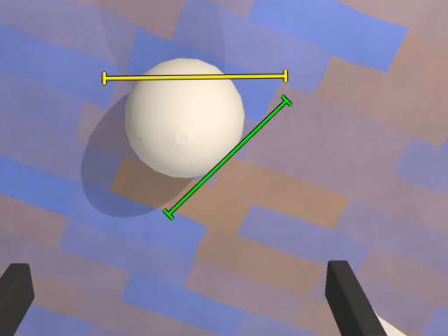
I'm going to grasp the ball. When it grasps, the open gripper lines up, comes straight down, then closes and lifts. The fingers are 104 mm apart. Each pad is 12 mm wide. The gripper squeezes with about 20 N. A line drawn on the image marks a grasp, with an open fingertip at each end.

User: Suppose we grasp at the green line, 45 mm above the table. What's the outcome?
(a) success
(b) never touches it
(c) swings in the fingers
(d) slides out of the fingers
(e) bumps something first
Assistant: d
